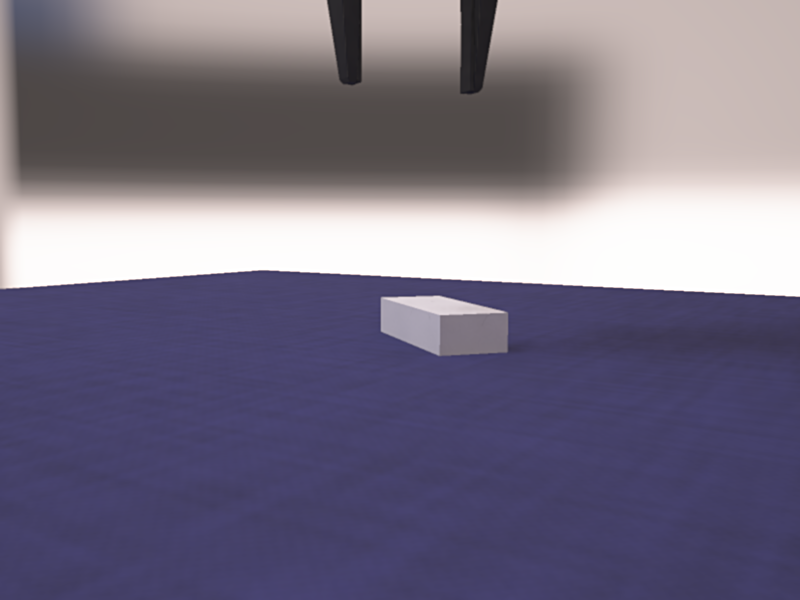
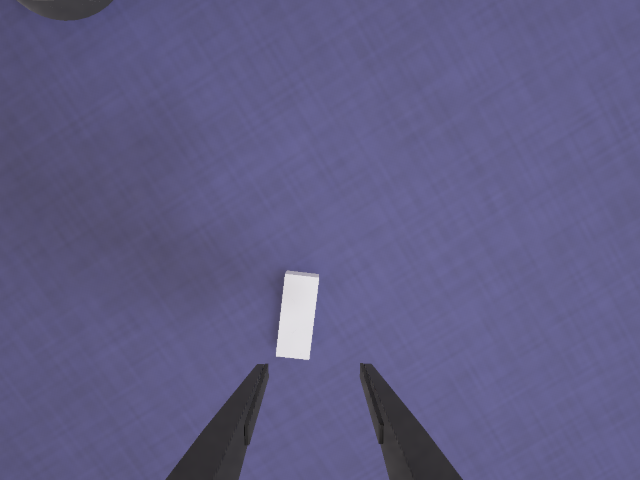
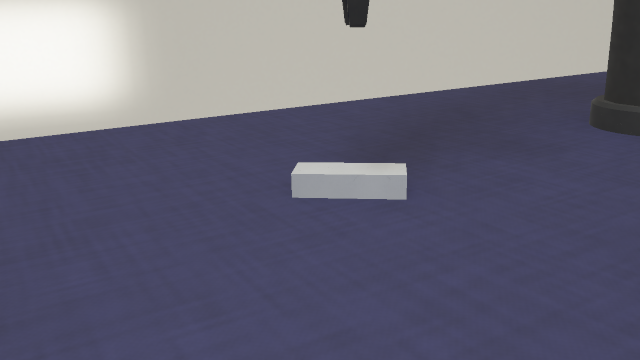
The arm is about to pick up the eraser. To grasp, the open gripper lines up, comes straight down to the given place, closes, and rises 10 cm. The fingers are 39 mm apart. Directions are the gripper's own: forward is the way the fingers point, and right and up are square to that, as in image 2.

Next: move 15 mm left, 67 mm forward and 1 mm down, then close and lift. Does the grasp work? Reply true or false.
false

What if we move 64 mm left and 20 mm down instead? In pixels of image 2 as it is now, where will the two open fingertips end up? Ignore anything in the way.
(119, 415) and (210, 414)

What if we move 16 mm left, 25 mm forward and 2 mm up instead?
(246, 340) and (322, 340)
